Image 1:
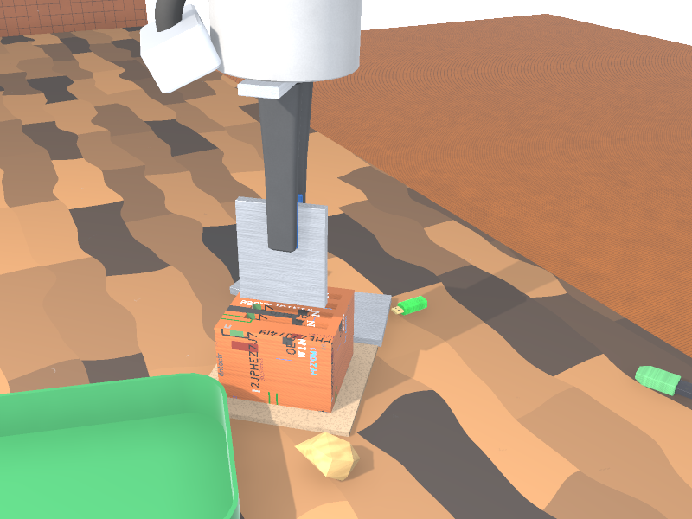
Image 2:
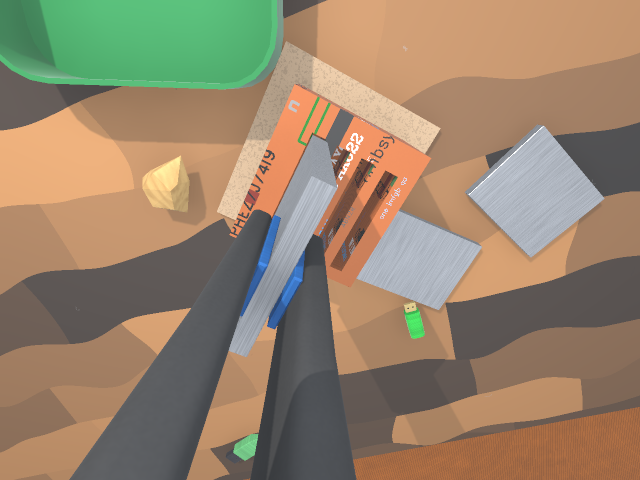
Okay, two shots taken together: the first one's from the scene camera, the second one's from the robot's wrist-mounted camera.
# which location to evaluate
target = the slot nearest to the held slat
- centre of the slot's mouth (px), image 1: (286, 320)
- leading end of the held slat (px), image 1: (283, 300)
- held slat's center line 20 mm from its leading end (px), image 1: (282, 272)
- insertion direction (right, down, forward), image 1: [-0.01, 0.89, 0.46]
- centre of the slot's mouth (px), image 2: (292, 190)
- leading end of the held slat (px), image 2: (291, 198)
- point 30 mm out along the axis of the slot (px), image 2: (287, 212)
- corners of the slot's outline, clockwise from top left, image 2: (312, 132), (326, 139), (275, 242), (262, 236)
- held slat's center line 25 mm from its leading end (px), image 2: (287, 218)
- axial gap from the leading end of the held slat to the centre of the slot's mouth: 15 mm
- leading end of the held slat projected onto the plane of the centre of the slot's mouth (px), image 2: (293, 188)
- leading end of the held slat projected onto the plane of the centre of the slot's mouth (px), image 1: (284, 320)

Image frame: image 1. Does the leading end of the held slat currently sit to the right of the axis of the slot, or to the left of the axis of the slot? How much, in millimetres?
left, 1 mm

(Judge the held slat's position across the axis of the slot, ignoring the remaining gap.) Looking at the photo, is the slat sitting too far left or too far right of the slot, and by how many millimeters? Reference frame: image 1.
Too far left, 1 mm
